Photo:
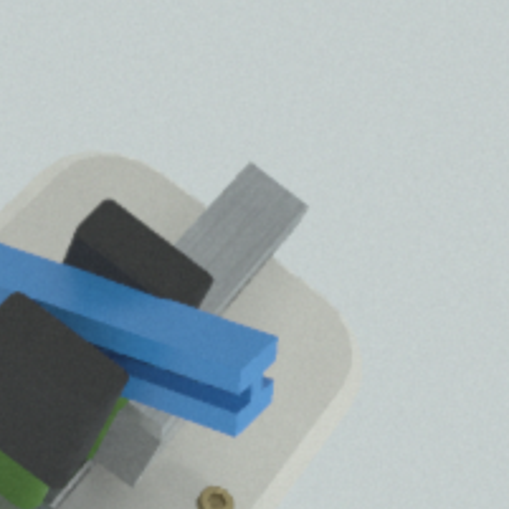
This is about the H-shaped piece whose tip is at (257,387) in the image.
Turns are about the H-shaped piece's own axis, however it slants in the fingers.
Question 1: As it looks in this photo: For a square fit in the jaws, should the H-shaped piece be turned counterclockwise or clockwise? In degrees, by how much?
Counterclockwise, 16°

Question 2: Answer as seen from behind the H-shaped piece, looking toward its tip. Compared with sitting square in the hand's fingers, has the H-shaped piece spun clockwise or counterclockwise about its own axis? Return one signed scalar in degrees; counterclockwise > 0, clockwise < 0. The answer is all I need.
16

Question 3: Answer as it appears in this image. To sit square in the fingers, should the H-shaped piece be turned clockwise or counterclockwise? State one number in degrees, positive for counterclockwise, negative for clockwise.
16
